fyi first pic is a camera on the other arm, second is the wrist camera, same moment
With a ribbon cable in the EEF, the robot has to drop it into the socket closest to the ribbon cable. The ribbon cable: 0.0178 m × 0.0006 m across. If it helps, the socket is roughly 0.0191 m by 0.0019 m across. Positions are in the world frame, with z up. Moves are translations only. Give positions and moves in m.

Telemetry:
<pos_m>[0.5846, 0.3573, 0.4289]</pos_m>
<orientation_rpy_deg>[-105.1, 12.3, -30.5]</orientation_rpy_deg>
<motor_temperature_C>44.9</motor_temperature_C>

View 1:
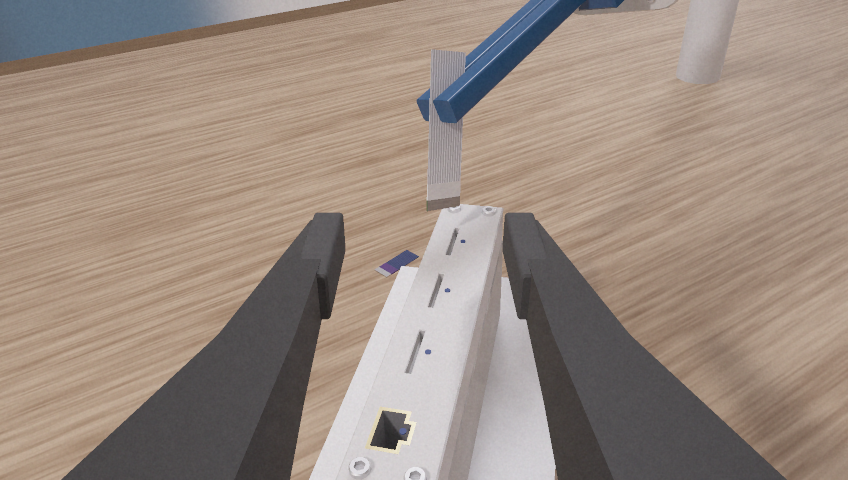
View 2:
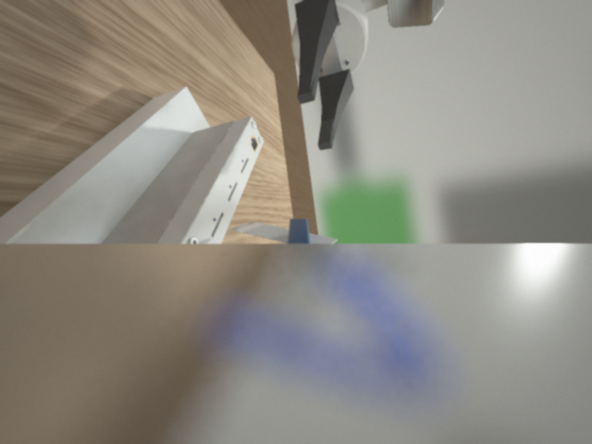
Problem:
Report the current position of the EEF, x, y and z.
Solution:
[0.5846, 0.3573, 0.4289]
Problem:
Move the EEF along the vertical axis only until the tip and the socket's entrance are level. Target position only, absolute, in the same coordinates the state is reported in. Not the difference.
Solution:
[0.5846, 0.3573, 0.4144]
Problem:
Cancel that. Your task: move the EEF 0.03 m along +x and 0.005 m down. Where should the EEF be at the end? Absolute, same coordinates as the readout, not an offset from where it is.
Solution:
[0.6146, 0.3573, 0.4239]
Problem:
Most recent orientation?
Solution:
[-105.1, 12.3, -30.5]
